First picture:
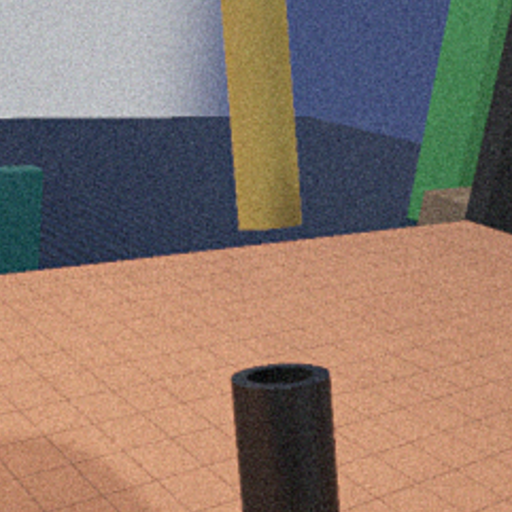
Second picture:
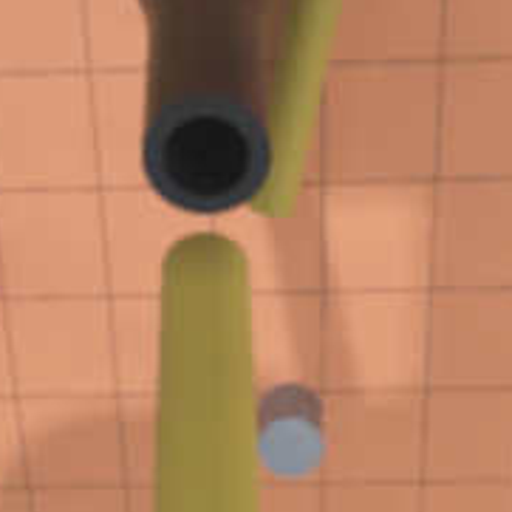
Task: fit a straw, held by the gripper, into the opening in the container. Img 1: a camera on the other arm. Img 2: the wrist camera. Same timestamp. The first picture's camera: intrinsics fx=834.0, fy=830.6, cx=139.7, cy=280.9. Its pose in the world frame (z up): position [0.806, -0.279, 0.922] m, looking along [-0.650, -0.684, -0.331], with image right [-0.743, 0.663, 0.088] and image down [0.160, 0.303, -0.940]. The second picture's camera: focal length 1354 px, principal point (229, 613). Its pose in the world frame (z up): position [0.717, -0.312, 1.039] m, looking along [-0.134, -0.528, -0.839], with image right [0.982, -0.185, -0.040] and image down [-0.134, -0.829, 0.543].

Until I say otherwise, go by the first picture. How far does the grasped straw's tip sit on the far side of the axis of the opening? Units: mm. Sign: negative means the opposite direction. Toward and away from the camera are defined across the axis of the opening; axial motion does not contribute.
0
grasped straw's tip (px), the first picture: (270, 226)
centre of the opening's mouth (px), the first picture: (279, 375)
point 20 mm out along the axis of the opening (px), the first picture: (270, 258)
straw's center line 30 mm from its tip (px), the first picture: (256, 40)
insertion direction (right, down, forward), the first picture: [0.10, 0.99, 0.13]
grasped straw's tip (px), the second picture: (205, 270)
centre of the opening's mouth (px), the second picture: (206, 157)
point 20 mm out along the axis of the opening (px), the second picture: (206, 246)
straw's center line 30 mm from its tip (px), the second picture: (206, 443)
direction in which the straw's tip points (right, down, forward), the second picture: [-0.01, -0.75, 0.66]
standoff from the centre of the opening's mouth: 25 mm
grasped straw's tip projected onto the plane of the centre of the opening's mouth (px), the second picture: (205, 154)
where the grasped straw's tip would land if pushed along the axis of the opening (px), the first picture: (282, 375)
